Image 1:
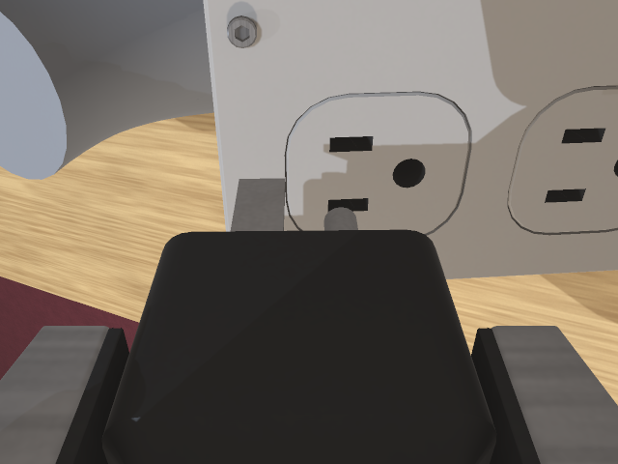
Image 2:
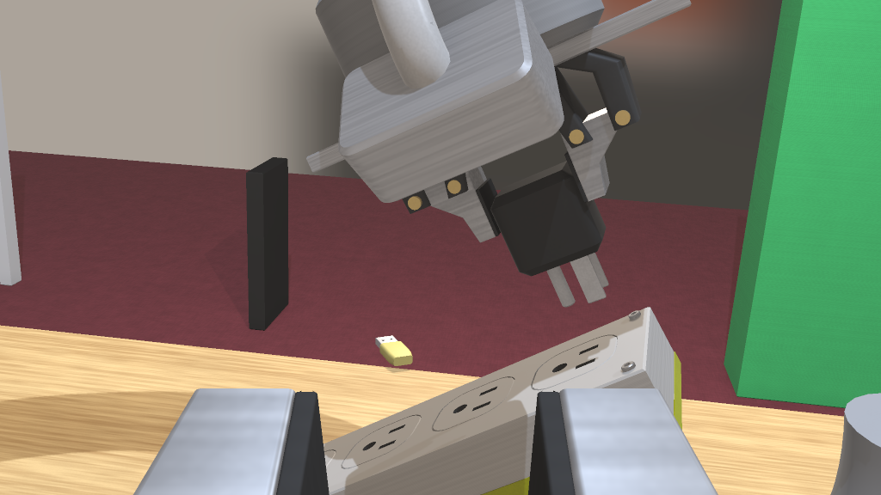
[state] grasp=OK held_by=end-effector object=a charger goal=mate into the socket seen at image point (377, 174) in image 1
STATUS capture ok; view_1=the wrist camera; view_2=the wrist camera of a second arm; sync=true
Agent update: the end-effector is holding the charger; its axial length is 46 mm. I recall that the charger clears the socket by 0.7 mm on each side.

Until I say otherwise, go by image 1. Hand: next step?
Swing the charger's rear end 4° to the right, pivoting on its leading end. Shift the charger 13.9 mm to the right and 8.9 mm away from the viewer. Then guide it straight in.
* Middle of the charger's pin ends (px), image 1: (299, 219)
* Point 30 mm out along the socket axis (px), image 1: (417, 280)
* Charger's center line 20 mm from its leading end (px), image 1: (300, 315)
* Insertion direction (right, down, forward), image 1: [-0.09, -0.57, 0.81]
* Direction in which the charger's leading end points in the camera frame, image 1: [-0.02, -0.57, 0.82]
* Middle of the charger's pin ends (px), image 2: (585, 299)
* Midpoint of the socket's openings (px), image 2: (574, 361)
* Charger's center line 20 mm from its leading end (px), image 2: (561, 247)
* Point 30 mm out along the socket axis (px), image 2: (535, 289)
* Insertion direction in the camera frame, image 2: [0.48, 0.87, 0.13]
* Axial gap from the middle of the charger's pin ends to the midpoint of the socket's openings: 21.0 mm
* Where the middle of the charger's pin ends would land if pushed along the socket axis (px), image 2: (613, 351)
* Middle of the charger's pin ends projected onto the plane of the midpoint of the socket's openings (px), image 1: (291, 153)
